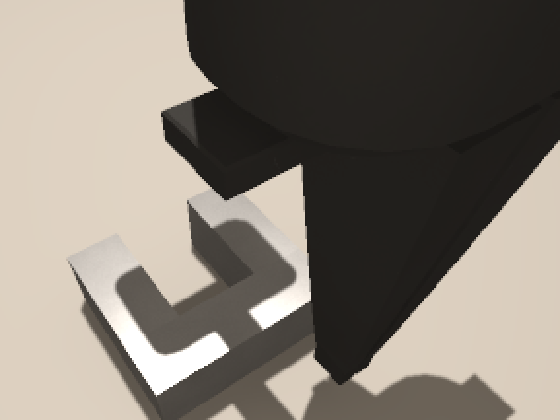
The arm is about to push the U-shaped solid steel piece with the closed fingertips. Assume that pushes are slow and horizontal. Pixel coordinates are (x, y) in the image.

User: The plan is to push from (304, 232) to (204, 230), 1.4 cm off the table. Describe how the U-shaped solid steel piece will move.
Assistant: It slides, and turns counterclockwise by about 25° (seen from above).
